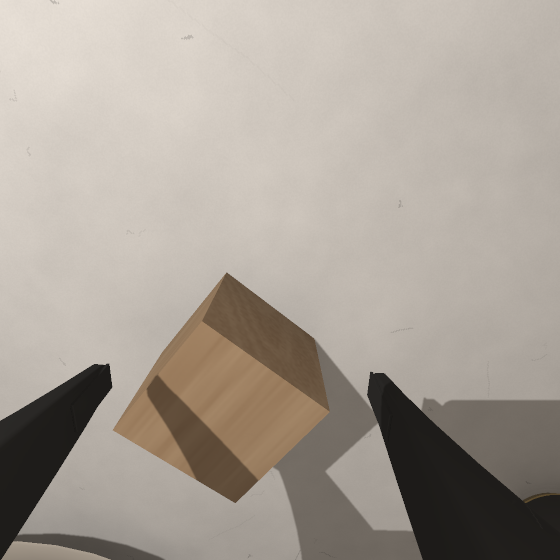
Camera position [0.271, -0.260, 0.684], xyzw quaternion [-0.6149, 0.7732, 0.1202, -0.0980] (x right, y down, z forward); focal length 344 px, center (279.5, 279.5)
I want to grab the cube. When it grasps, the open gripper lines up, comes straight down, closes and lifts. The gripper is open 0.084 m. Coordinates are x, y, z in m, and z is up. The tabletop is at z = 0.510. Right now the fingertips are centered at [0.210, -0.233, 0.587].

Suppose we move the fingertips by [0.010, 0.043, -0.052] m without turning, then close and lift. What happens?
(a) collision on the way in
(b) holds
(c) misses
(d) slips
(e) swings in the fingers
a

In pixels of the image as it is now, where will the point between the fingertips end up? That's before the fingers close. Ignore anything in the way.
[157, 314]
